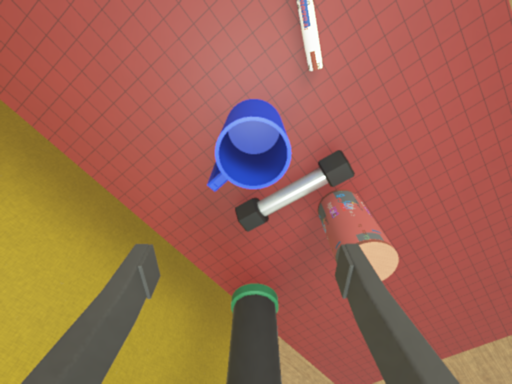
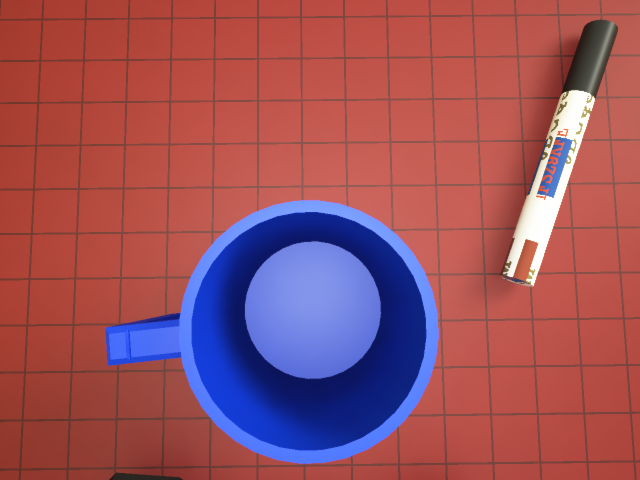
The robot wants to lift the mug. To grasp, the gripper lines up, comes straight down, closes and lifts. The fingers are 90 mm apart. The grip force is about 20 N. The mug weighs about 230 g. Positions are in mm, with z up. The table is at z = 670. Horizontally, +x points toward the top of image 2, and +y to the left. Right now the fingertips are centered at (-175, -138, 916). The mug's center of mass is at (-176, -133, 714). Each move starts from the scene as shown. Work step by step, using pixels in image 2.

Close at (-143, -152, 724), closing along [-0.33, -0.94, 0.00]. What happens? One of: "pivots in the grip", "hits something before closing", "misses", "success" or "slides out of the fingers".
Open fingertips: (236, 197) and (449, 271)
Their height above the table: 54 mm
Way in: clear.
The fingers overlap it by 47 mm from their tips.
They meet a corner or a slope.
That's too steep for friction to hold.
Answer: slides out of the fingers

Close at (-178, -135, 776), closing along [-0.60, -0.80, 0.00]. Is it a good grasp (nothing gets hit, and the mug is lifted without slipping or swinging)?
Open fingertips: (164, 243) and (426, 441)
Their height above the table: 106 mm
Way in: clear.
Between the pads: nothing. They close 6 mm short of it.
Answer: No.

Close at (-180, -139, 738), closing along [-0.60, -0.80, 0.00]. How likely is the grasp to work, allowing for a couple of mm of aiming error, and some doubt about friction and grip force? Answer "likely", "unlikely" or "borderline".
Open fingertips: (210, 258) and (411, 409)
Their height above the table: 68 mm
Way in: clear.
The fingers overlap it by 33 mm from their tips.
Width at the pads: 74 mm
Once gripped, the pads press on it head-on.
Weight: about 230 g
Center of mass: (296, 316), 4 mm horizontally from the middle of where it's gripped
The pads can hold that.
Answer: likely

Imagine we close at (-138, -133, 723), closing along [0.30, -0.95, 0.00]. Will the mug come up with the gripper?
Open fingertips: (187, 256) and (402, 189)
Their height above the table: 53 mm
Way in: clear.
The fingers overlap it by 47 mm from their tips.
They only catch its edge, so the first finger pushes it aside.
Answer: No

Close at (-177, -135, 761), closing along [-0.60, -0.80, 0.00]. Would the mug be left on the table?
Open fingertips: (179, 244) and (412, 420)
Their height above the table: 91 mm
Way in: clear.
The fingers overlap it by 9 mm from their tips.
Width at the pads: 74 mm
Once gripped, the pads press on it head-on.
Weight: about 230 g
Center of mass: (296, 316), 5 mm horizontally from the middle of where it's gripped
The pads can hold that.
Answer: No.

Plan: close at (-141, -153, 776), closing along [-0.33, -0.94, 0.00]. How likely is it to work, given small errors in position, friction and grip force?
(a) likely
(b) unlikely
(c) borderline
Open fingertips: (207, 159) and (506, 263)
Their height above the table: 106 mm
Way in: clear.
Between the pads: nothing. They close 6 mm short of it.
Answer: b
